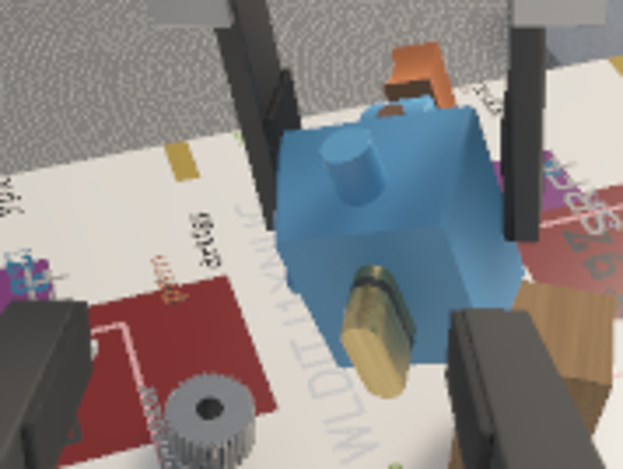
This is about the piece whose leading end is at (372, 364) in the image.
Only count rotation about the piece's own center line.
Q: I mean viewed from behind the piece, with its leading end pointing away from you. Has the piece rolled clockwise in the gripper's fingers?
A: Yes

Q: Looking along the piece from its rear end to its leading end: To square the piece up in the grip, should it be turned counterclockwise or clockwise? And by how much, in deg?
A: Counterclockwise, 11 deg

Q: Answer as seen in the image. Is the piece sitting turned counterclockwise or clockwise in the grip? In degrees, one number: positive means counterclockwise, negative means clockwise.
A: 11
